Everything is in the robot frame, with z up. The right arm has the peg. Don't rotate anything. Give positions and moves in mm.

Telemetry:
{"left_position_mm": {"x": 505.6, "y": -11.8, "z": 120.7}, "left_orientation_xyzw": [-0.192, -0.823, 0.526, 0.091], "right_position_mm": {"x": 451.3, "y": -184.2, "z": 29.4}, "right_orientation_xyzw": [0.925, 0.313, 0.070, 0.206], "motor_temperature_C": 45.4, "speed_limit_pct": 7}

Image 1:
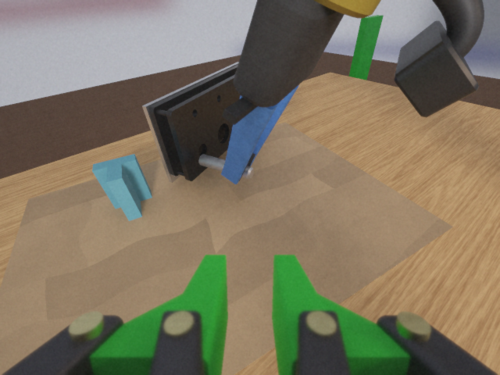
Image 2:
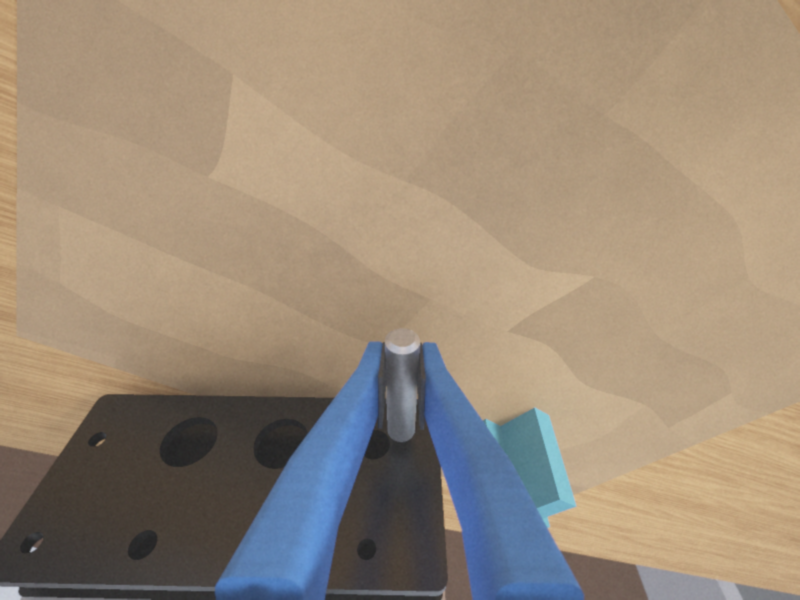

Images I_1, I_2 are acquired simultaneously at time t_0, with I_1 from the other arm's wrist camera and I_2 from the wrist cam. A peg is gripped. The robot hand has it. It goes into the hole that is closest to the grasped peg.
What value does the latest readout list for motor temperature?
45.4 C
